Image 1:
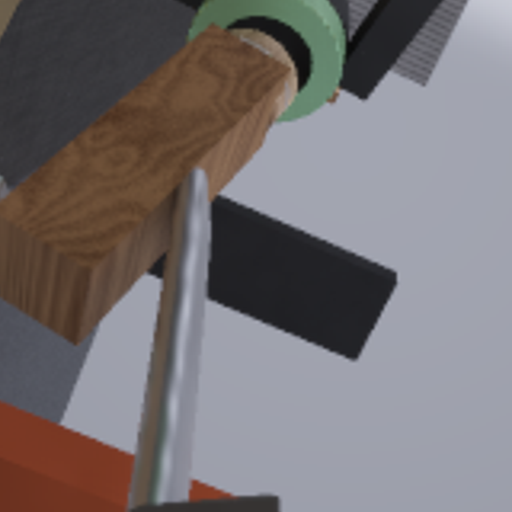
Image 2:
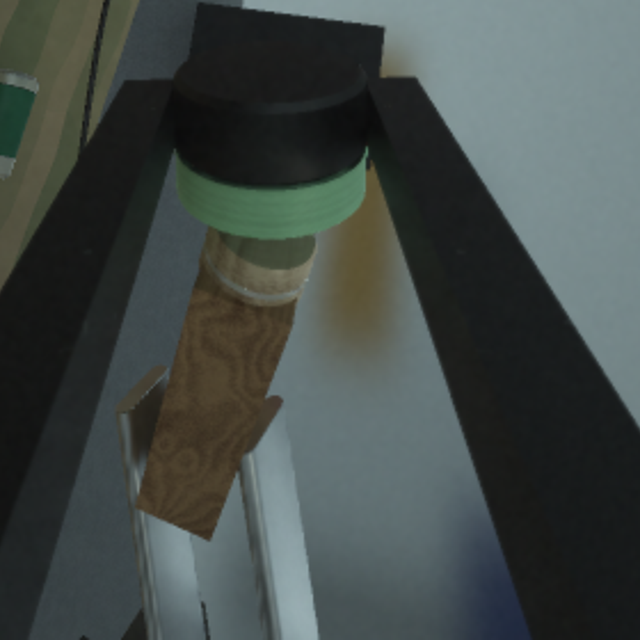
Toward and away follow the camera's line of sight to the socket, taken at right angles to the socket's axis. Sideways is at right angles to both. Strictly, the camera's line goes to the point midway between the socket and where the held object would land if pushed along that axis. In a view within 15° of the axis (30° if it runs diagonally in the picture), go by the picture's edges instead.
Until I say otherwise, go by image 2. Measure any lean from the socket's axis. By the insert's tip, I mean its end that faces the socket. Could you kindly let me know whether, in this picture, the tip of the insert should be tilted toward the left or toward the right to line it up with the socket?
The tip should be tilted toward the left.

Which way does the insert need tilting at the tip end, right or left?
Left

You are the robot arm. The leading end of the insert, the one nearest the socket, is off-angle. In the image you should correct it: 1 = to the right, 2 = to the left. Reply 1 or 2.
2

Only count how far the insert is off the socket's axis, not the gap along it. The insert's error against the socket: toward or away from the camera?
Toward

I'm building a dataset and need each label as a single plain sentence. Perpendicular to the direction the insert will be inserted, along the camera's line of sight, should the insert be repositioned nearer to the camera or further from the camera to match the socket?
It should be repositioned further from the camera.

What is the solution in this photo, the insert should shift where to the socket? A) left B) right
B

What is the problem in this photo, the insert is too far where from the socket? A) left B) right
A

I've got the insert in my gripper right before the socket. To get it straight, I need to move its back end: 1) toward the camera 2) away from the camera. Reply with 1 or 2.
1

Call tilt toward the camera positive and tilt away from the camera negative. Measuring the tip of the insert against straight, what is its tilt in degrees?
+7°

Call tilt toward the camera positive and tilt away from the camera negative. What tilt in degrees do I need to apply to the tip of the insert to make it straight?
-7°
